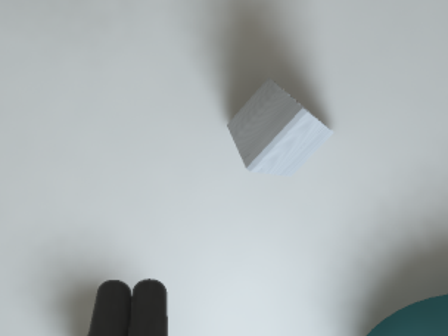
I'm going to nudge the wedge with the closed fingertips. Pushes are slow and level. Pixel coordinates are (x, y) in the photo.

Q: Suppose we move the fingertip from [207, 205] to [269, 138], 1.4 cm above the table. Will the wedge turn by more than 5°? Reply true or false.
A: false
